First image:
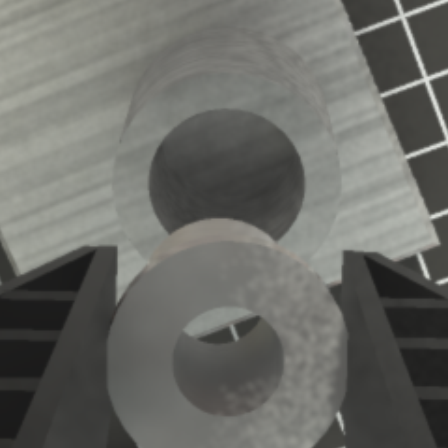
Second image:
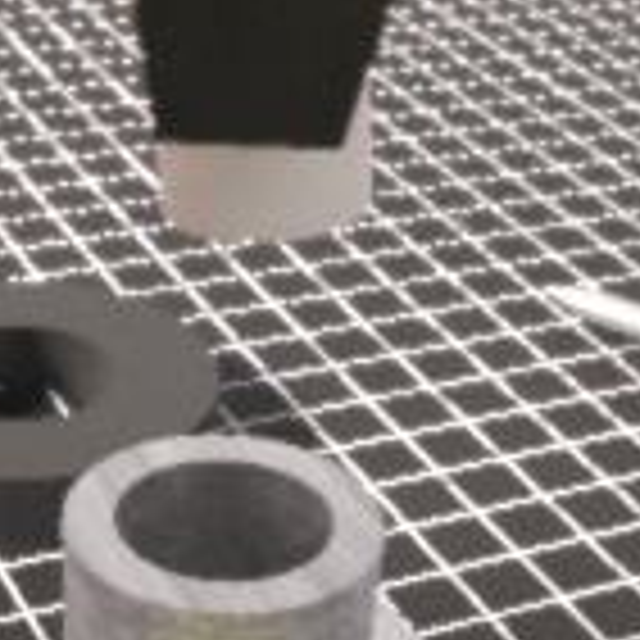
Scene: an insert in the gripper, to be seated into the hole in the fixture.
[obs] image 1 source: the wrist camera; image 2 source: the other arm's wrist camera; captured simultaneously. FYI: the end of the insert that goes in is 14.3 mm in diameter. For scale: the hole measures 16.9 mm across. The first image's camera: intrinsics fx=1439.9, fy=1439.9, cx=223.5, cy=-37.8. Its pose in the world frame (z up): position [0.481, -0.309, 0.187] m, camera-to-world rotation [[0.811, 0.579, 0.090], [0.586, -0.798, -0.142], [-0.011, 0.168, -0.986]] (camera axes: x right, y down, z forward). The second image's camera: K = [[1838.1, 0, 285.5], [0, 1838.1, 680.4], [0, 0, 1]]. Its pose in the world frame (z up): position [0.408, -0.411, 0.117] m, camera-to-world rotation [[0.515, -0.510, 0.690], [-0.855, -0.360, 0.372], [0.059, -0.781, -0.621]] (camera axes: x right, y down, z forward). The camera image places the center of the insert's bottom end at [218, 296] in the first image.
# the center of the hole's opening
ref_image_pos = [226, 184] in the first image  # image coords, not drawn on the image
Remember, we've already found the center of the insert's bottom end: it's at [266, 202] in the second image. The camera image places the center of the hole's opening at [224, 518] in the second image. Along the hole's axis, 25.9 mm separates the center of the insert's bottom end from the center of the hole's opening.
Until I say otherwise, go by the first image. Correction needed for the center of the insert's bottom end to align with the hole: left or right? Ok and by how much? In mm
right, 0.5 mm
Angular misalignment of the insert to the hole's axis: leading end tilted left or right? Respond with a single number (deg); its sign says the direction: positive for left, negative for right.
3
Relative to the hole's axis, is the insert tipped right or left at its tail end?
right
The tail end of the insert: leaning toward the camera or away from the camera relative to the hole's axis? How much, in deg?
toward, 6°
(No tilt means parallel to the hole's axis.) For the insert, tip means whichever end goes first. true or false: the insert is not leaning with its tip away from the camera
false
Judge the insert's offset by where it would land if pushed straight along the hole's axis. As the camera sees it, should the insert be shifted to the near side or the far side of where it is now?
the near side
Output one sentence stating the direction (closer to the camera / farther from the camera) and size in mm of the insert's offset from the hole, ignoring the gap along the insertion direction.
The insert is 1.9 mm farther from the camera.
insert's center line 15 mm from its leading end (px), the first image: [226, 353]
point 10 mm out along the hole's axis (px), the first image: [225, 216]
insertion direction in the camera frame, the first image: [0.01, -0.17, 0.99]
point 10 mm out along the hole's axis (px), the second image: [229, 403]
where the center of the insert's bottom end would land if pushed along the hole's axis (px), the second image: [249, 522]
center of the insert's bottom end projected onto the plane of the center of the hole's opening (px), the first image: [221, 201]
